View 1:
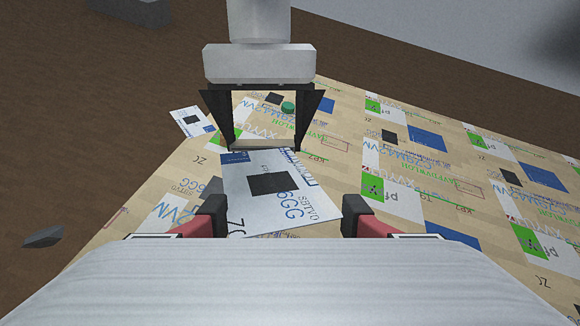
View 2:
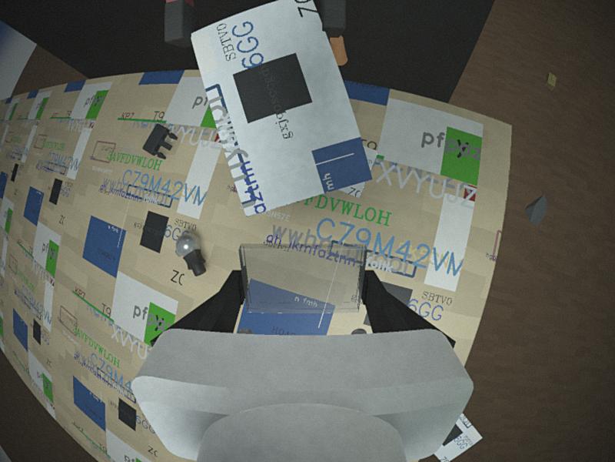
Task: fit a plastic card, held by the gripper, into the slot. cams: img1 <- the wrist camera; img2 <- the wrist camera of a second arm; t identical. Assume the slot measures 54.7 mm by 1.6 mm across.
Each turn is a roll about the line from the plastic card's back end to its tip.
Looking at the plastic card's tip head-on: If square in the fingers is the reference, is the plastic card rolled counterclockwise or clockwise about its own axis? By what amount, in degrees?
counterclockwise, 2°
